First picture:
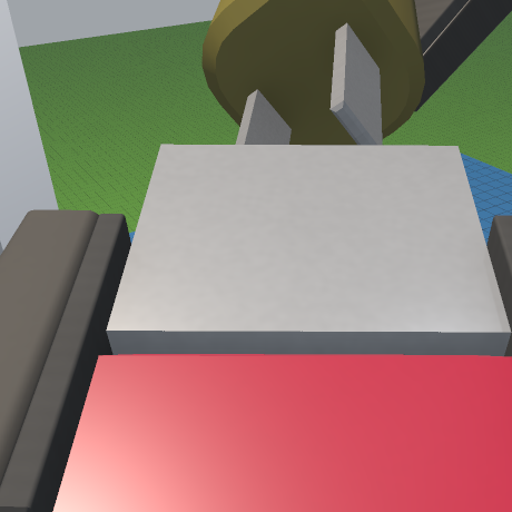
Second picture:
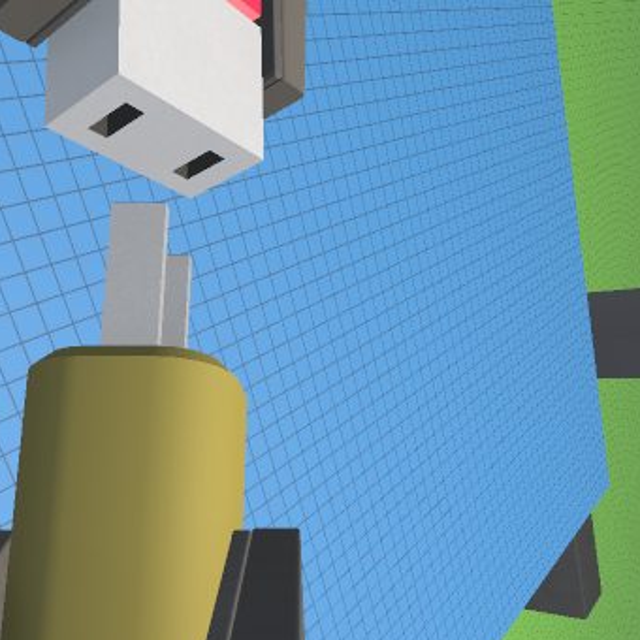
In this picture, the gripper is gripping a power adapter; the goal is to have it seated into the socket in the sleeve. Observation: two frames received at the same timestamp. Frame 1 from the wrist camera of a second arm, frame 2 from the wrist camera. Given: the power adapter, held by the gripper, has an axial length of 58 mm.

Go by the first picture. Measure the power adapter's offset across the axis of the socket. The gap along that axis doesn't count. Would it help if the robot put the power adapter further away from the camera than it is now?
No

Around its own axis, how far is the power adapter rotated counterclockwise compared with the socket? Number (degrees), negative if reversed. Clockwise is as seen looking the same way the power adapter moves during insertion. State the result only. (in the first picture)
-38

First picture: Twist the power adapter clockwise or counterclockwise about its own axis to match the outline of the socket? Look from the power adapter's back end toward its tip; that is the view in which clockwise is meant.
Counterclockwise

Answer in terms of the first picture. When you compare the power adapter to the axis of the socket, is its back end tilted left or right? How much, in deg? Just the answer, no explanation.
Right, 3°

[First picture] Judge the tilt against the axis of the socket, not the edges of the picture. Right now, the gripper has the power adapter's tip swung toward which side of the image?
Left

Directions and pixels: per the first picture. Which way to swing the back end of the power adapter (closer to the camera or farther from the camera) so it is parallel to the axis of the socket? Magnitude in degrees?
Closer, 1°

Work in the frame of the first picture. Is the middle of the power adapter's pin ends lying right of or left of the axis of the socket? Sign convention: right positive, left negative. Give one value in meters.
-0.0007
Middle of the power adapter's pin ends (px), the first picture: (302, 168)
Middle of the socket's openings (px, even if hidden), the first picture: (309, 223)
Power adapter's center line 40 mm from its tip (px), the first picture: (320, 12)
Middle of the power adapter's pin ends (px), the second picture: (154, 231)
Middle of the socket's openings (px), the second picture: (159, 144)
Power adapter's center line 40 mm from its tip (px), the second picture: (133, 553)
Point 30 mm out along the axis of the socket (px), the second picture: (157, 374)
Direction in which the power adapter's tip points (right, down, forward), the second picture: [0.00, -0.97, 0.23]
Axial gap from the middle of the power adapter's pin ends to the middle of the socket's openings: 0.0110 m
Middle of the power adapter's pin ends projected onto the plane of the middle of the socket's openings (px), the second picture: (155, 151)
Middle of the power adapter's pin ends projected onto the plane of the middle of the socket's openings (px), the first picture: (301, 239)

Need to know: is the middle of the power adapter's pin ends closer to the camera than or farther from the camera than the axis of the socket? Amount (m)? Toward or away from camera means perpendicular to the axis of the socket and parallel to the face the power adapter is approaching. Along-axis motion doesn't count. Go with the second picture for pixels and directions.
Farther, 0.0017 m

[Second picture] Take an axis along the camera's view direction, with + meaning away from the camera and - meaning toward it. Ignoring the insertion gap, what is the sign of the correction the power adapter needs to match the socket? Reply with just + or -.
-
